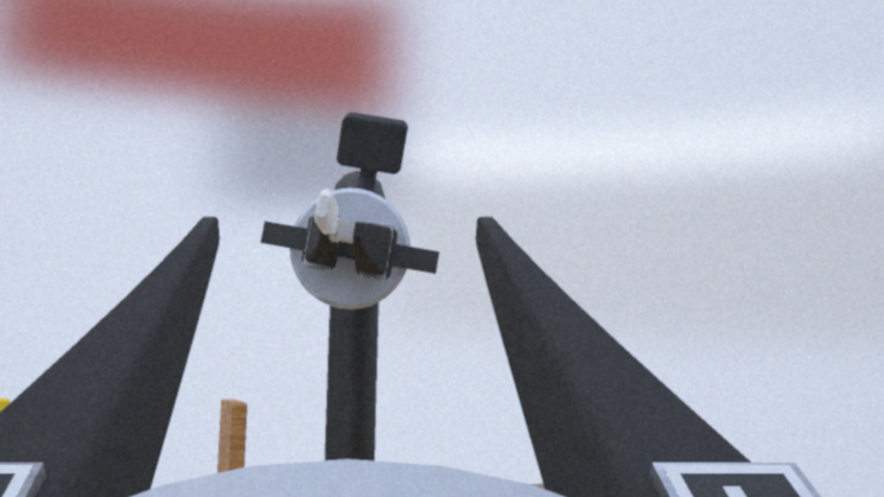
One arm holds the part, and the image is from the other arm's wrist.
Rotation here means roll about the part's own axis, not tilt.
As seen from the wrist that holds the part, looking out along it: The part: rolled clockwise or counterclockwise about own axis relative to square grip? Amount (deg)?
1.7 degrees counterclockwise
